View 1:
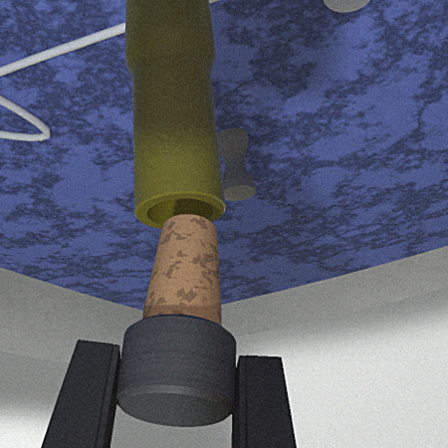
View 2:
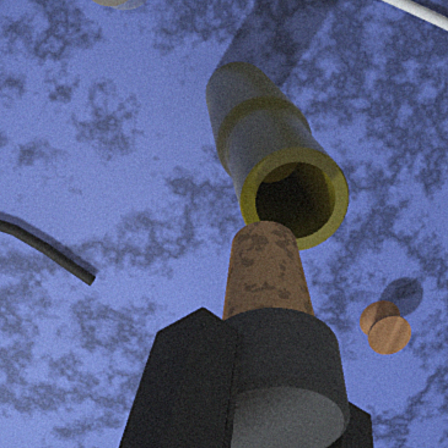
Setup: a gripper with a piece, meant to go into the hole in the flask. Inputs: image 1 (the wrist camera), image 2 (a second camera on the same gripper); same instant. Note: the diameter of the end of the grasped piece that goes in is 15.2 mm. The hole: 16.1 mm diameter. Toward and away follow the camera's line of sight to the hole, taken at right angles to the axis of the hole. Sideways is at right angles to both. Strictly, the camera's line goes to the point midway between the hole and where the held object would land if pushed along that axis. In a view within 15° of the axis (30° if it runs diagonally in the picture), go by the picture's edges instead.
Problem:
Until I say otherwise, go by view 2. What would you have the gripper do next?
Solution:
Tilt the piece's back end 10.7° right and 14.1° to the near side, pivoting on its tip. Shift the piece 9.0 mm right and 2.6 mm to the near side. Then guide it straight in.
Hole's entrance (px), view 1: (180, 213)
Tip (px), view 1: (189, 232)
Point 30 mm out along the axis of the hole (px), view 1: (189, 336)
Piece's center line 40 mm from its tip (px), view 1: (174, 408)
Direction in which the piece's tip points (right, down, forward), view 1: [0.06, -0.72, 0.69]
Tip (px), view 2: (264, 246)
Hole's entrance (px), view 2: (295, 201)
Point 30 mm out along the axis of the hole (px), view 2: (328, 261)
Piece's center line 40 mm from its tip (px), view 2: (275, 425)
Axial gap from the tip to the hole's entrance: 8.8 mm
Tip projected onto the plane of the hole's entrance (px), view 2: (258, 230)
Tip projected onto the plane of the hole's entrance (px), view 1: (186, 195)
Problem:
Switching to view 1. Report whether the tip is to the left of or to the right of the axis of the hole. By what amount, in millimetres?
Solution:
Right, 1.8 mm
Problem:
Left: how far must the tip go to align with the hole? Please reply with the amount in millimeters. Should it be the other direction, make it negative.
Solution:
1.8
